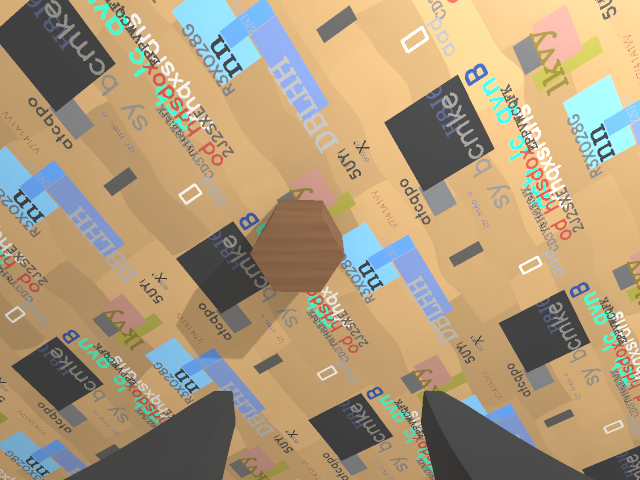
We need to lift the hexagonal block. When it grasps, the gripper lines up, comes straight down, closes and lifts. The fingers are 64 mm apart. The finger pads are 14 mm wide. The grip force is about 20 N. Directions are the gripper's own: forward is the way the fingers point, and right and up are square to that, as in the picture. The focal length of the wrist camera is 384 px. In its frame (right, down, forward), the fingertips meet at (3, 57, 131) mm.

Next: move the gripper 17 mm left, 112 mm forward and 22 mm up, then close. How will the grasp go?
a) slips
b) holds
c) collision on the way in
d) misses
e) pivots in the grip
b

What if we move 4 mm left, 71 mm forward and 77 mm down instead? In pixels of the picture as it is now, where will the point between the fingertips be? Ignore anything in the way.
(321, 424)
